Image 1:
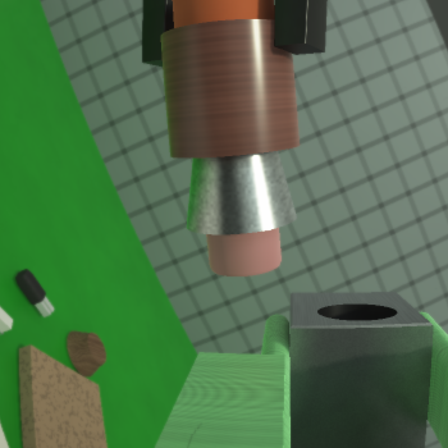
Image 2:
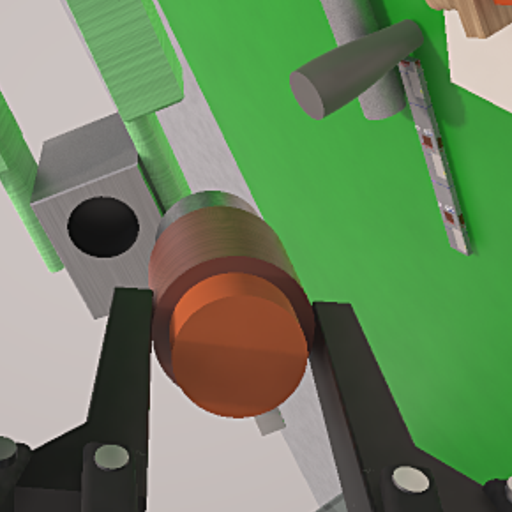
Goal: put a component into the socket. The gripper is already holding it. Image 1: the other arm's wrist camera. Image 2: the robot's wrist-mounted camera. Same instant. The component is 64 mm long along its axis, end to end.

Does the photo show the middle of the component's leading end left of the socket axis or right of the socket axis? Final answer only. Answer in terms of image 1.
Left
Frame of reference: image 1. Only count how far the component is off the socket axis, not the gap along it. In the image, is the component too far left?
Yes
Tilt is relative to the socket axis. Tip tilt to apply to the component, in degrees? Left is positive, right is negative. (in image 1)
+5°
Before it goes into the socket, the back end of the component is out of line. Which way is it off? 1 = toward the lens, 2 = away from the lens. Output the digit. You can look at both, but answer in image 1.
1
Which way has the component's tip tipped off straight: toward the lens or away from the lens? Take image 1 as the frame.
Away from the lens, by 10°.
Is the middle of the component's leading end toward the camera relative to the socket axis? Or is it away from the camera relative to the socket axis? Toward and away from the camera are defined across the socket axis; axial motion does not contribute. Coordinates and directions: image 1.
Away
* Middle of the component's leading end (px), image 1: [245, 265]
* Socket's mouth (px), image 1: [357, 311]
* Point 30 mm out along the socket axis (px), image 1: [359, 182]
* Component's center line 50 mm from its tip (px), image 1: [226, 52]
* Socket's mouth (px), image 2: [103, 227]
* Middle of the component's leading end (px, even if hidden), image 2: [206, 227]
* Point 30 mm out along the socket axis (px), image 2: [98, 297]
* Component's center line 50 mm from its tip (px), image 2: [230, 320]
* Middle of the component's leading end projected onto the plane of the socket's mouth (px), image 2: [203, 206]
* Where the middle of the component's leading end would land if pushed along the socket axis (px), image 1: [245, 307]
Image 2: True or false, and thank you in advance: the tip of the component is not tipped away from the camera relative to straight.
False
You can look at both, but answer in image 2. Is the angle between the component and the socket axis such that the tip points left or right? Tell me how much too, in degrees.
Left, 1 degree
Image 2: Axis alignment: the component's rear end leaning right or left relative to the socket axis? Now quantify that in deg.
Right, 1 degree
